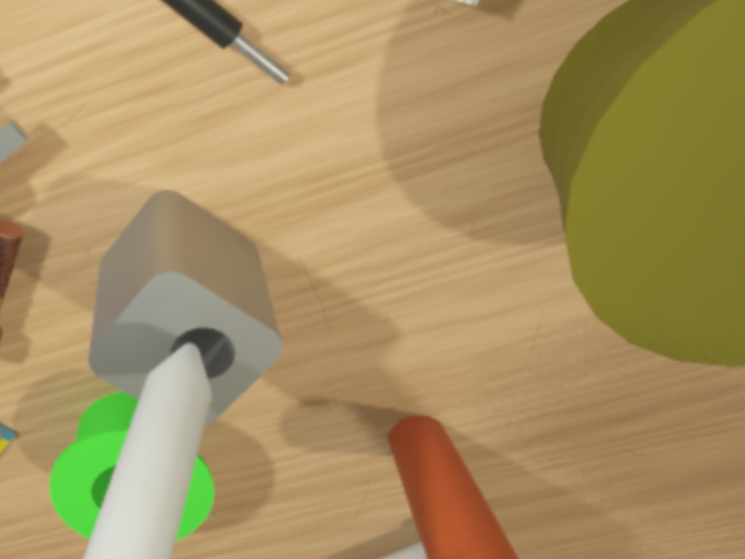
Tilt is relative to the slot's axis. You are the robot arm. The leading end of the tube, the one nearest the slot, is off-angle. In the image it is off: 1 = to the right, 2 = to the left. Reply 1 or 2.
1
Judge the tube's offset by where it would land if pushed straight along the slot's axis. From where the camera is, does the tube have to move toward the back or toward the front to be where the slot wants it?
back
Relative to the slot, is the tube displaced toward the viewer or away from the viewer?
Toward the viewer
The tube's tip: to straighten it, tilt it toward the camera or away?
Away, by 7°.
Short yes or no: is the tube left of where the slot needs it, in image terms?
Yes
